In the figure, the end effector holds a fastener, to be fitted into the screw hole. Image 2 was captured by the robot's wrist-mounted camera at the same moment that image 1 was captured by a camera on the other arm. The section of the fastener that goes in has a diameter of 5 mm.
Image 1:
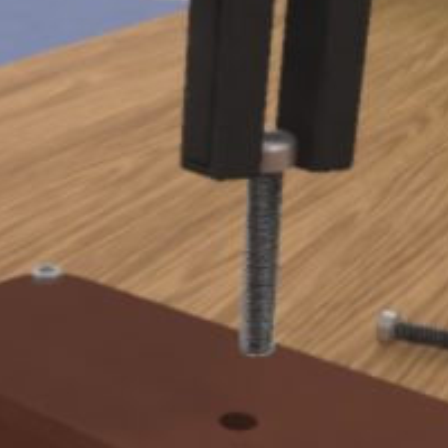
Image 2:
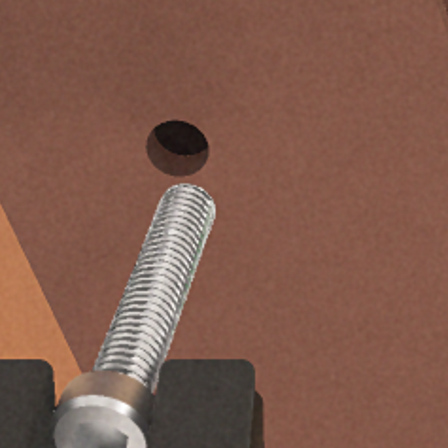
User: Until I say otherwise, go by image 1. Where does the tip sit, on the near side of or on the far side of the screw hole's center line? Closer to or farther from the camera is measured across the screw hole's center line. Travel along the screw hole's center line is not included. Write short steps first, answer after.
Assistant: Image 1: tip at (256,349), screw hole at (237,421)
Image 2: tip at (188,205), screw hole at (177,148)
Let g be the gap along the axis, d the offset away from image 1's camera, and s the offset to the right in image 1
s ≈ 2.0 mm
In image 1 it looks 10.5 mm out along the axis: 0.89 g + 0.46 d = 10.5
In image 2 it looks 4.4 mm out along the axis: 0.48 g - 0.84 d + 0.26 s = 4.4
Solving: g = 11.0 mm, d = 1.6 mm
=> Far side
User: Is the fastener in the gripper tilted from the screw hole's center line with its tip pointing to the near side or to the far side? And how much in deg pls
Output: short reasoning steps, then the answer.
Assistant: If it were straight, the fastener would be seen about 66° from end-on
It's seen about 61° from end-on
Its back end leans 66 - 61 = 5° to the near side, so its tip points to the far side
=> Far side, 5°
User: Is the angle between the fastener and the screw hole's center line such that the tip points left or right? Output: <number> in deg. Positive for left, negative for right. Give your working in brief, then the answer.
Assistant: Tip at (256,349)
30 mm back along its center line: (266,148)
If it were straight, that would be at (271,142)
The difference has a component of 4.2 px left
At about 7.7 px/mm, that's 4.2 / 7.7 = 0.5 mm
Its back end leans asin(0.5 / 30) = 1° that way, so its tip points right
=> -1
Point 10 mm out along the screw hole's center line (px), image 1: (241,359)
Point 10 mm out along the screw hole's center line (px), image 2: (160,201)
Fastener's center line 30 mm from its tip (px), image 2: (105,428)
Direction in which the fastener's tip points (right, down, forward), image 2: [0.13, -0.51, 0.85]
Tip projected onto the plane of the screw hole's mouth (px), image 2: (205,147)
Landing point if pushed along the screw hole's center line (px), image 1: (251,417)
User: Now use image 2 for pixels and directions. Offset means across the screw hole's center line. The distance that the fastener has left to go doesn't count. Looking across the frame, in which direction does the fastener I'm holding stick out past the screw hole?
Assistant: To the right.
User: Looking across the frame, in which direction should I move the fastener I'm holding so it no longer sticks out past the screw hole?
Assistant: To the left.
